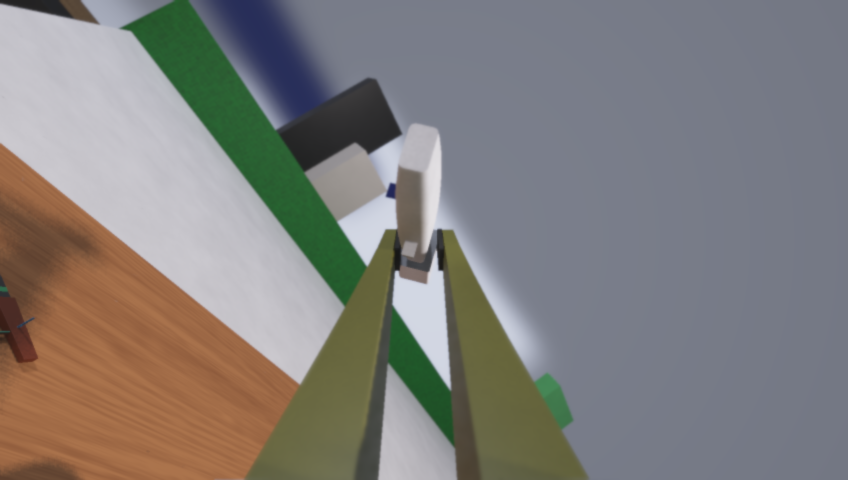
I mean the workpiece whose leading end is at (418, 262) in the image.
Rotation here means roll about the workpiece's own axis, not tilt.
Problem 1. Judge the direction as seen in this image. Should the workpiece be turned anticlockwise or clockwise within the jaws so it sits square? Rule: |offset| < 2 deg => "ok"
Anticlockwise

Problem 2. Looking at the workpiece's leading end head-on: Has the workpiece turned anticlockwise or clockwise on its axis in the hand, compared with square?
Anticlockwise

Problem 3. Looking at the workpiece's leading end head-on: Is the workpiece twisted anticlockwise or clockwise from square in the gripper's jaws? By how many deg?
14 deg anticlockwise
